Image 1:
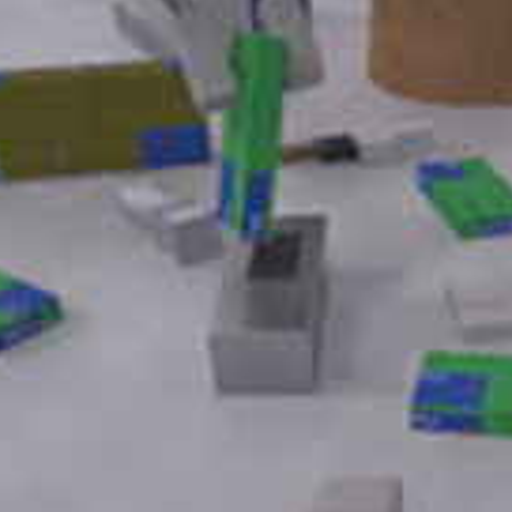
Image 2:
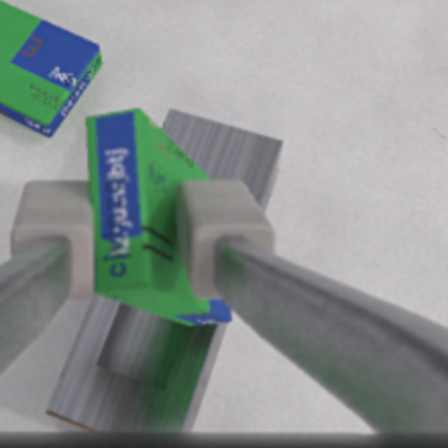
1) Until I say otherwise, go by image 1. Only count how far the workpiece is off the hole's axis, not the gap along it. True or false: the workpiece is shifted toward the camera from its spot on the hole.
True
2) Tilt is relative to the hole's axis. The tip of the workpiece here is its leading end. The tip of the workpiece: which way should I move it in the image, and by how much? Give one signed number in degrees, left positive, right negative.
-12.0°
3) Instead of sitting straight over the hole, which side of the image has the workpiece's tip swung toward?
Left
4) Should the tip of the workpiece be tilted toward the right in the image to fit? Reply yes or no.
yes
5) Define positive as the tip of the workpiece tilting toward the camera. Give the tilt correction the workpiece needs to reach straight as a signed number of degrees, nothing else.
-13.3
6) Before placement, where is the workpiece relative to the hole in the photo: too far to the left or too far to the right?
It's too far to the left.
